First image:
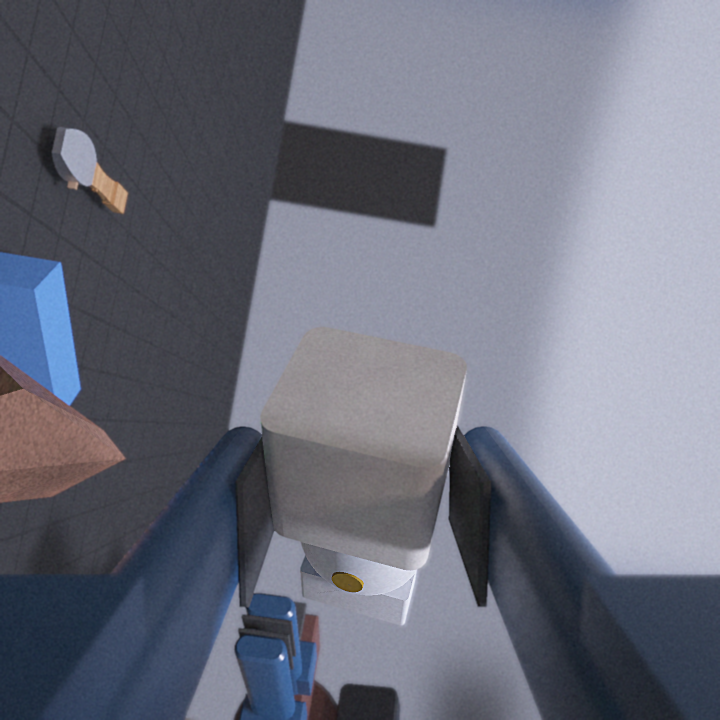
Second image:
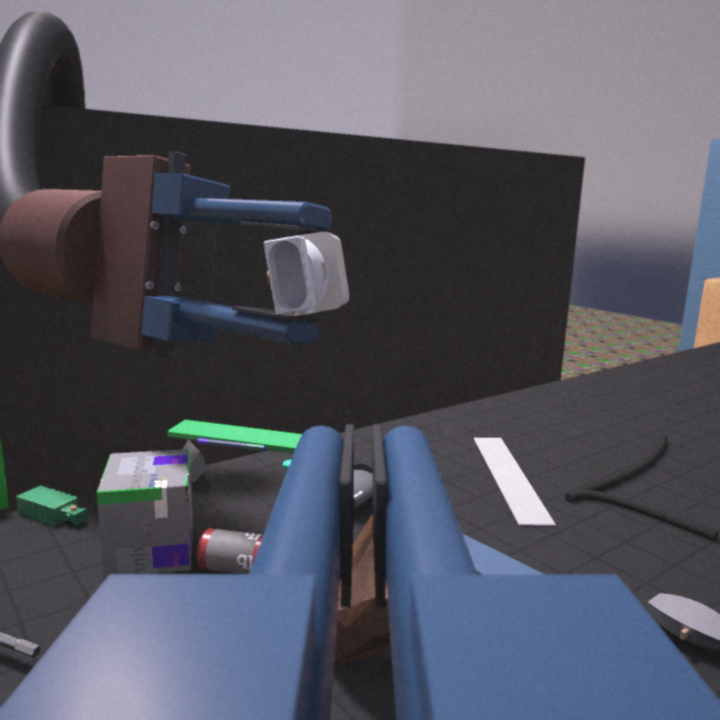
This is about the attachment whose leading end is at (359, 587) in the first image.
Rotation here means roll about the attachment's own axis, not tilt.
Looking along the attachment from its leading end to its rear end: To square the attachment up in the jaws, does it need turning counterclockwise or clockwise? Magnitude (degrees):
clockwise, 16°
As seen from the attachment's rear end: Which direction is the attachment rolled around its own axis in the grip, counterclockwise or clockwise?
clockwise
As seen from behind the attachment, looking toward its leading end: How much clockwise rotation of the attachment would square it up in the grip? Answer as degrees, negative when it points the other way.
-16
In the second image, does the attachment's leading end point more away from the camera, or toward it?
toward
